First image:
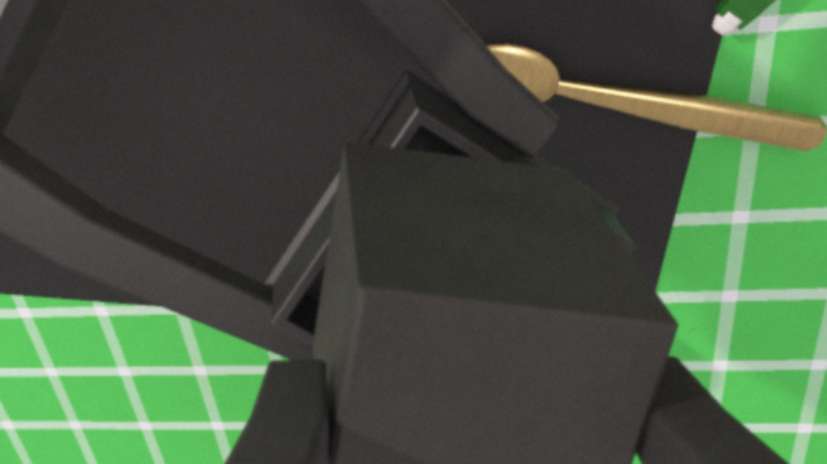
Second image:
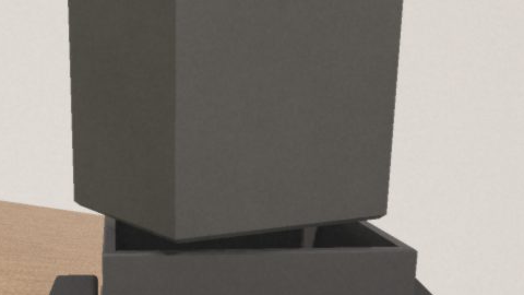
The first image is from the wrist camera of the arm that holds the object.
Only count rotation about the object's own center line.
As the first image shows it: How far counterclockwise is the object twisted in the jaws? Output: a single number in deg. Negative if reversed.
-8
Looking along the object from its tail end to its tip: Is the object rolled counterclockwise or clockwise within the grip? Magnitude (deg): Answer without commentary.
Clockwise, 8°
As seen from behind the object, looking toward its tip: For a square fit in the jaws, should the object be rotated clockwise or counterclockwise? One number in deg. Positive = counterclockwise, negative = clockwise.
8
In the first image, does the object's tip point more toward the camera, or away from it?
Away
